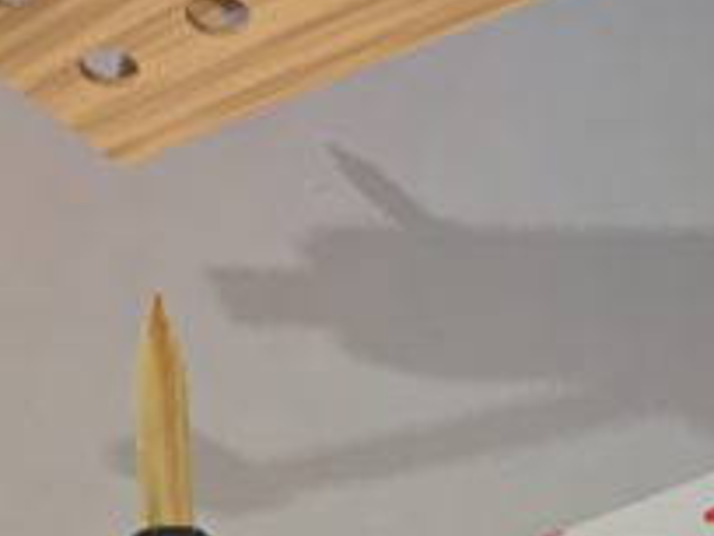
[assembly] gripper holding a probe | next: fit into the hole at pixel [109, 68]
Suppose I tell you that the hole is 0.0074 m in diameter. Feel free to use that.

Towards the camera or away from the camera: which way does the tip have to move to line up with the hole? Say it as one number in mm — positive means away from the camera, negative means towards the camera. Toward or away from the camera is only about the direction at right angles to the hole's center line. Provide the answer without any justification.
-11
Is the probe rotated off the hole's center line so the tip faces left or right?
left
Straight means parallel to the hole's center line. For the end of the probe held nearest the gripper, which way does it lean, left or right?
right
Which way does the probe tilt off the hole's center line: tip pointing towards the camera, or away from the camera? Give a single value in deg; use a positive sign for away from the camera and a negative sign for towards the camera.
-4
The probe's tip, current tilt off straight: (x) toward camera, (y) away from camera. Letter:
x
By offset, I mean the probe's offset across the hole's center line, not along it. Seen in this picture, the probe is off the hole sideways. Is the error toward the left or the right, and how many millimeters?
Toward the right, 10 mm
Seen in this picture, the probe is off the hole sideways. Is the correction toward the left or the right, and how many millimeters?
Toward the left, 10 mm
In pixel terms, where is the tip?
[156, 293]
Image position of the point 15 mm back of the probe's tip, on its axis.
[162, 416]
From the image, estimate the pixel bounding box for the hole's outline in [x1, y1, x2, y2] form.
[79, 48, 139, 88]
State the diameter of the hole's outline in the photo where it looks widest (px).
61 px
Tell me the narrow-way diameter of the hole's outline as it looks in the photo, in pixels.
38 px
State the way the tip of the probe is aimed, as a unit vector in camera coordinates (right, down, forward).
[-0.11, -0.90, 0.41]
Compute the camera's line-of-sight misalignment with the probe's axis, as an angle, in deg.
66 degrees
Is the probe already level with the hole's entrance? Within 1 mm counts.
no
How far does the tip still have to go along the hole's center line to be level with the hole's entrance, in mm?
23 mm
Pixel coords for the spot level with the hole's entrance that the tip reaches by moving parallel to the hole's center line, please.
[181, 136]
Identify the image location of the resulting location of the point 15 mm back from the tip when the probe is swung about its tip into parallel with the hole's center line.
[139, 412]
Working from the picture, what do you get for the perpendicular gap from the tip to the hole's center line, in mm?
15 mm
